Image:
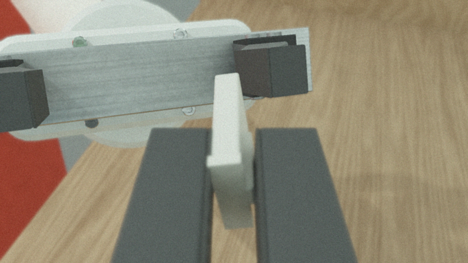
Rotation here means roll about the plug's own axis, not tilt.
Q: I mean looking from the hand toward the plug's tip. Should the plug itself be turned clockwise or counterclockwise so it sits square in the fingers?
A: Clockwise

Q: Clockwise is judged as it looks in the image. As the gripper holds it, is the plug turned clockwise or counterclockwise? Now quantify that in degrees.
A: Counterclockwise, 8°
